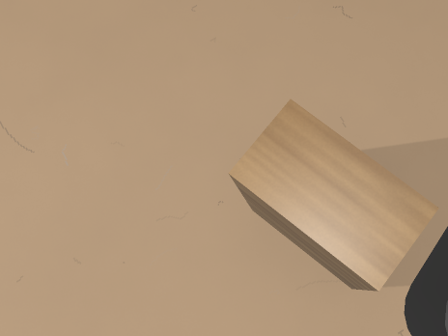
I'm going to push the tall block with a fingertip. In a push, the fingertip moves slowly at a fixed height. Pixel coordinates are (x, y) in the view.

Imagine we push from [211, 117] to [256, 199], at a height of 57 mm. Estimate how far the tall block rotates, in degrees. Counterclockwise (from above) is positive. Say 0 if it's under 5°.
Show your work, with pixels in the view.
In the view, it goes mostly down.
The center of mass is at [326, 209]. Projected to the push's height, it's at [328, 202].
The push's line passes left of the center of mass.
Pushing down, left of the center of mass, turns it counterclockwise.
Answer: 10
